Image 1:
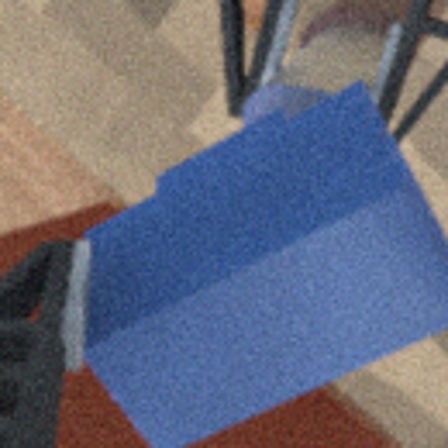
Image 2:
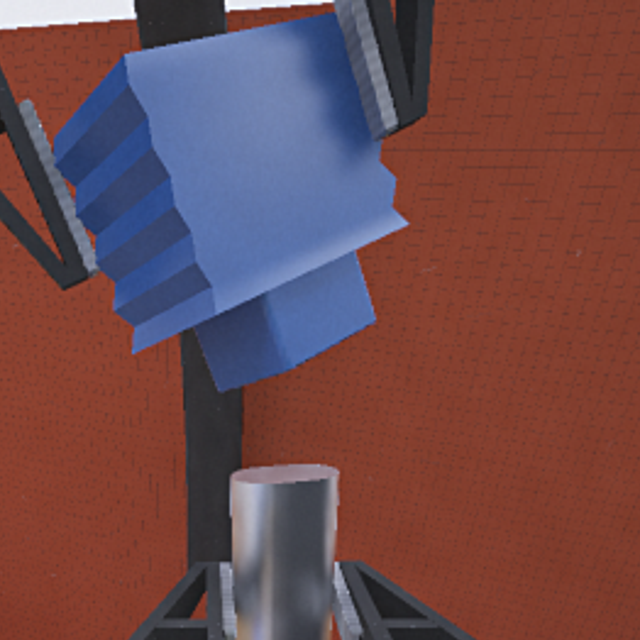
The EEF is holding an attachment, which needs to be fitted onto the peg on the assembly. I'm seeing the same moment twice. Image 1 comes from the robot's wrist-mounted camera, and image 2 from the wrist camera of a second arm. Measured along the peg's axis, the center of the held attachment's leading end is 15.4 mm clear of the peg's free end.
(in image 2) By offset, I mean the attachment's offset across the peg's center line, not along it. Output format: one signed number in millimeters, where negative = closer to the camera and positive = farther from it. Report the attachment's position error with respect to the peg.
5.8
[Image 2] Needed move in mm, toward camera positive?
5.8 mm
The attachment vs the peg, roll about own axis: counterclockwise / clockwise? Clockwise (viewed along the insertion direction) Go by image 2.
counterclockwise
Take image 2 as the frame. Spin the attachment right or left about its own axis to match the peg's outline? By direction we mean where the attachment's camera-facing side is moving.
left
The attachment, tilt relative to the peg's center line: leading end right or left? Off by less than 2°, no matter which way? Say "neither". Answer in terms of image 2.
right
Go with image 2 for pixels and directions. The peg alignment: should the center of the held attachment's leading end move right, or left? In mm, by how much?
left, 1.4 mm
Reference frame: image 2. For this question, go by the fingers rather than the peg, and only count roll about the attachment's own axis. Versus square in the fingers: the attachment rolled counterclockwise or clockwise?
counterclockwise
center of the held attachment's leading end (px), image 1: (243, 184)
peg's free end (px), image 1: (293, 121)
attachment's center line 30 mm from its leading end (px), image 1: (263, 298)
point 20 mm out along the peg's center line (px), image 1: (258, 161)
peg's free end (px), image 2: (284, 473)
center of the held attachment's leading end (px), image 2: (296, 358)
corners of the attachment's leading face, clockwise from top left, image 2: (216, 394), (302, 347), (380, 320), (289, 371)
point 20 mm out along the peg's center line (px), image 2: (287, 326)
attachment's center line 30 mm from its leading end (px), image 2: (219, 135)
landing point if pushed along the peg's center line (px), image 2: (294, 464)
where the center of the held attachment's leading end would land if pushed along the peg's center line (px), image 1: (270, 152)
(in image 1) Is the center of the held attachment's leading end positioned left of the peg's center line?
yes
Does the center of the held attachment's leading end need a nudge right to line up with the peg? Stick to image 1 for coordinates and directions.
yes
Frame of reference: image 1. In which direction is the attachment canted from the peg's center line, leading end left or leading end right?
left
